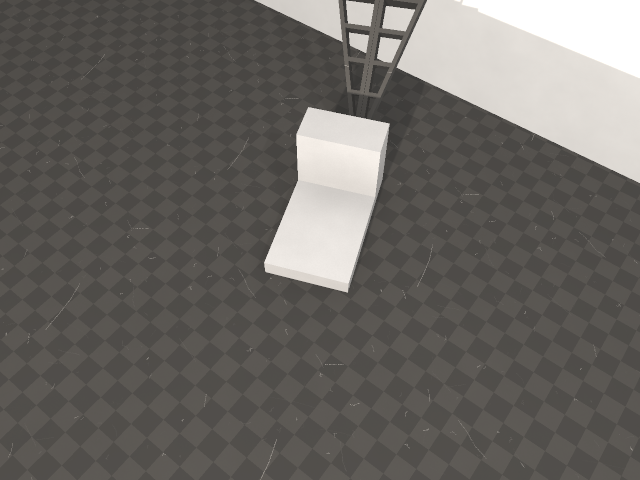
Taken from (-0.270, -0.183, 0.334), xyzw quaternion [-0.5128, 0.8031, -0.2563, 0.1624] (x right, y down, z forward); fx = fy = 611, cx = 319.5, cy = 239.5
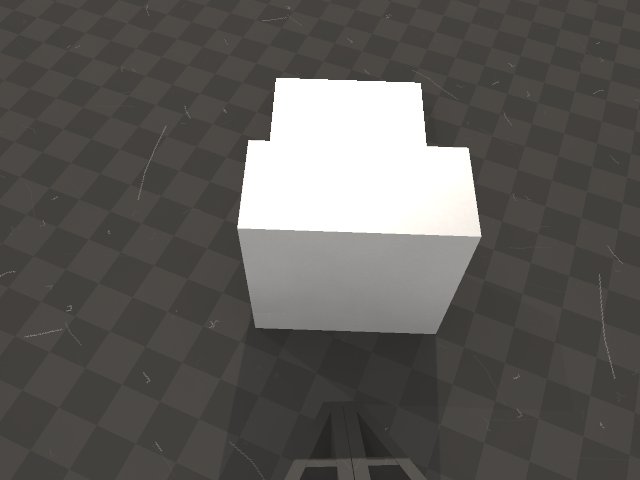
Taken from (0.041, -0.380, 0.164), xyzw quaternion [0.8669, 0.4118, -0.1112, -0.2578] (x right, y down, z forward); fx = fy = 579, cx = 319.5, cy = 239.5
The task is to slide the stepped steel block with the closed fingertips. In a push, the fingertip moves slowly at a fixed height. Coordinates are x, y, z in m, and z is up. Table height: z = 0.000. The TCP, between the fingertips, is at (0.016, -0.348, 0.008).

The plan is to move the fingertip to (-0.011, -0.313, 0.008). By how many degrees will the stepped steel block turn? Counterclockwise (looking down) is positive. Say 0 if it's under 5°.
7

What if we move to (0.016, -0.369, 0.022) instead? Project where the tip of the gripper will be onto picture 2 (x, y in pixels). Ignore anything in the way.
(278, 474)
